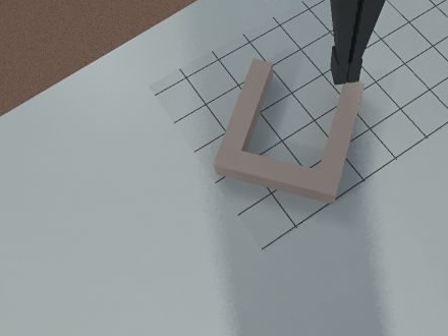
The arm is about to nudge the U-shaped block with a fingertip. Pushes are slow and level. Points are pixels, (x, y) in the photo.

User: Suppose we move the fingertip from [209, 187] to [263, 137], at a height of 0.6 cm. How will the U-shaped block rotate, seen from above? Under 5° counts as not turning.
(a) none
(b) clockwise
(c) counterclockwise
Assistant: b
